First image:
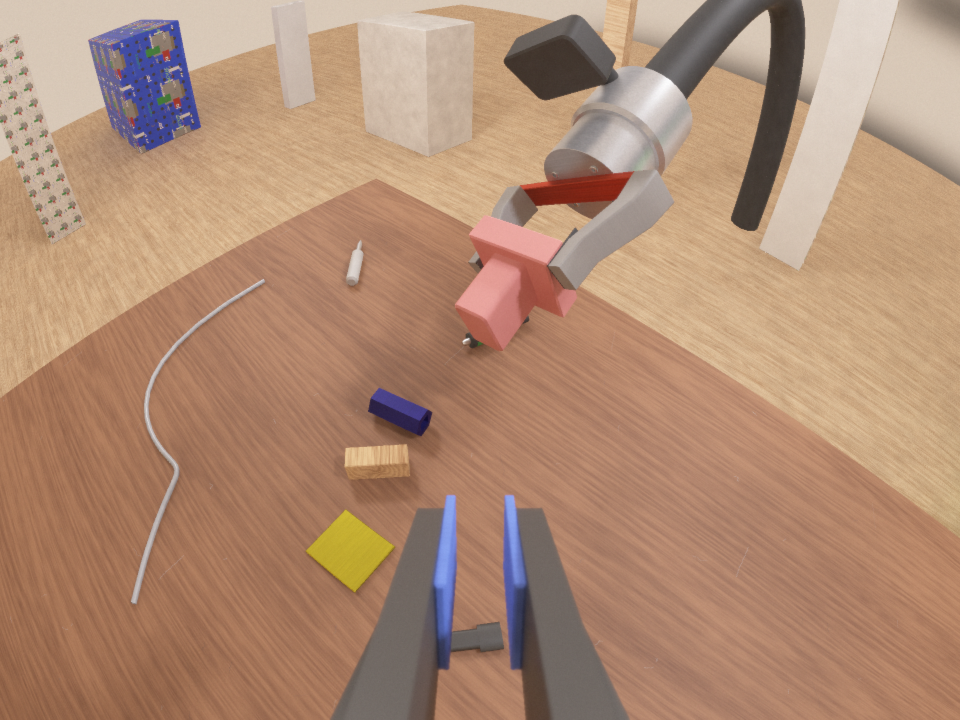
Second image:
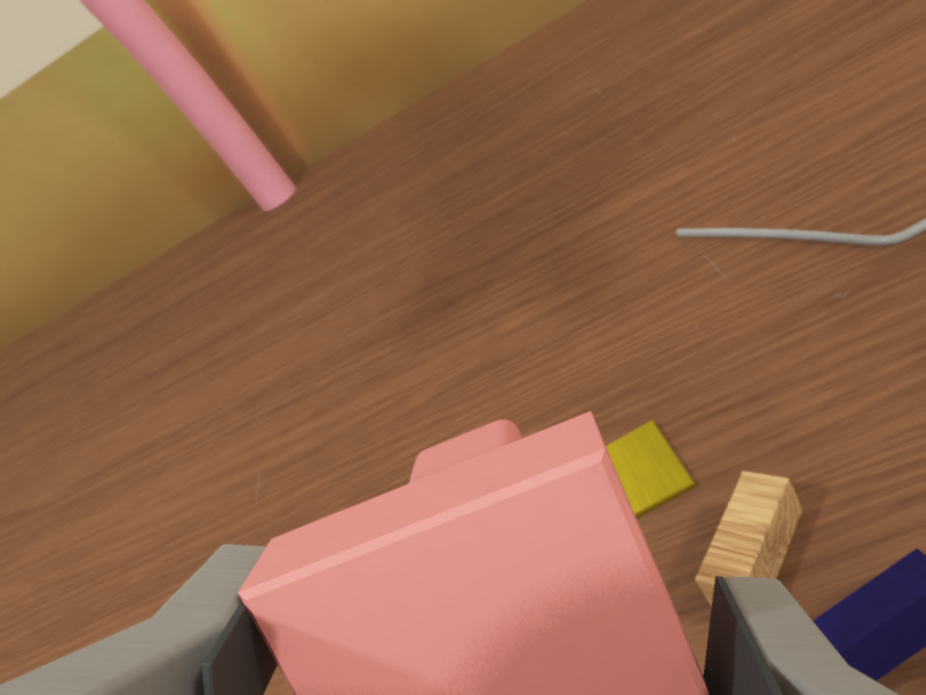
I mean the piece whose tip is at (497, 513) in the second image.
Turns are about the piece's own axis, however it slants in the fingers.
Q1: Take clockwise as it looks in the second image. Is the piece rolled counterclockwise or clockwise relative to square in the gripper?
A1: counterclockwise

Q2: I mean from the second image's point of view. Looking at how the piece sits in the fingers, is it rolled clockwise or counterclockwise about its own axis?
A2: counterclockwise

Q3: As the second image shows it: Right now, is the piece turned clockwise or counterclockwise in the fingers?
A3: counterclockwise

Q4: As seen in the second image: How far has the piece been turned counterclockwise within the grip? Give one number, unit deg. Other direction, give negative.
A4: 26
